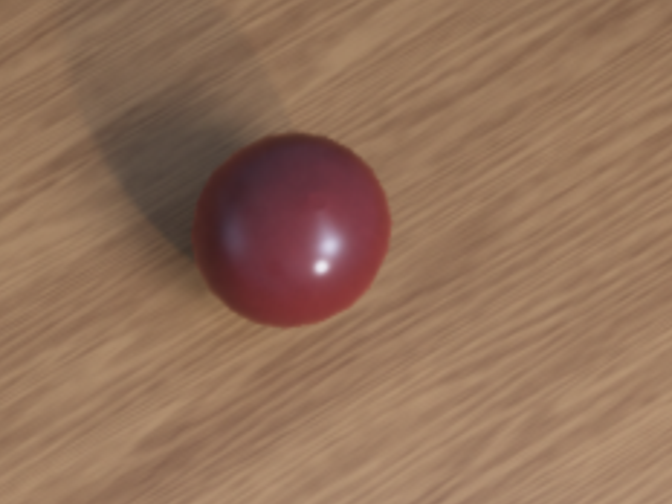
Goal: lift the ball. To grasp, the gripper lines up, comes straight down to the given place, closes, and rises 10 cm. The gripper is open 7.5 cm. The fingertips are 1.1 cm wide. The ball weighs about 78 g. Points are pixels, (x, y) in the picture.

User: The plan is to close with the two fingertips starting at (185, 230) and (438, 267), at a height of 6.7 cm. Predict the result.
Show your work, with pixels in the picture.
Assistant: Way in: clear.
Between the pads: nothing. They close 0.6 cm short of it.
Answer: The fingers miss it, and close on air.
